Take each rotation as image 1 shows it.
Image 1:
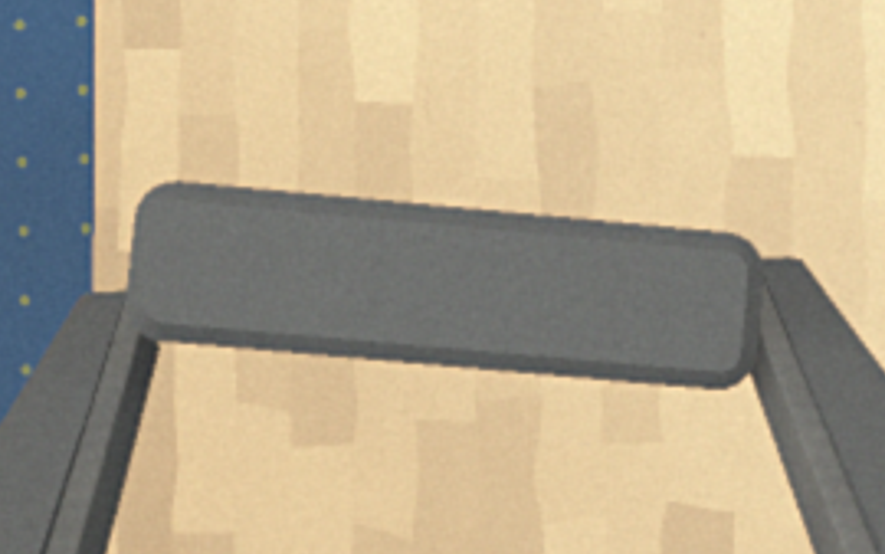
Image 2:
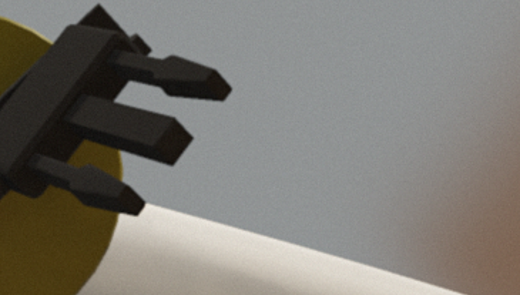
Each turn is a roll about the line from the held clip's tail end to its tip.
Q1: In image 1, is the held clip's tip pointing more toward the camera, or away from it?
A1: Away
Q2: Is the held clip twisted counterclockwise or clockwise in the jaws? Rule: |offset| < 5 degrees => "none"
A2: Clockwise
